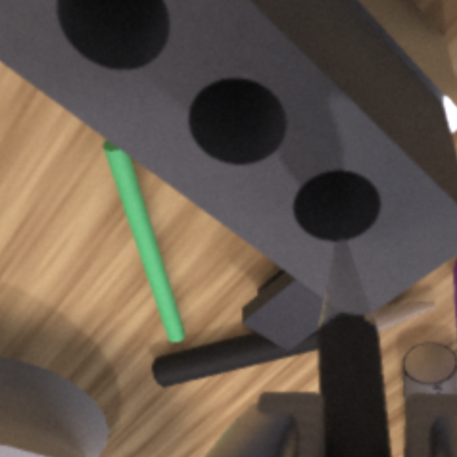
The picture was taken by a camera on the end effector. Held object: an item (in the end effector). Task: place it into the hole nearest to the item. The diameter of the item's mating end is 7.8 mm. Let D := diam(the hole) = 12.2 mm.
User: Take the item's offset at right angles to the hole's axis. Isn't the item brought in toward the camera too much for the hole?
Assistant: No
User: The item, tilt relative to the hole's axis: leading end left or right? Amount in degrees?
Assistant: 1 deg right
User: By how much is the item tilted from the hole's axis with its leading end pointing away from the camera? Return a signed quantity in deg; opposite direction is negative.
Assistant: 1
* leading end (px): x=341, y=242
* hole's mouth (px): x=337, y=207
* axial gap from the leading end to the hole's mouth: 2.2 mm
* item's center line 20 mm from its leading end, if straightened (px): x=352, y=348
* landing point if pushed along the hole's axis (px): x=339, y=231
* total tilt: 1 deg
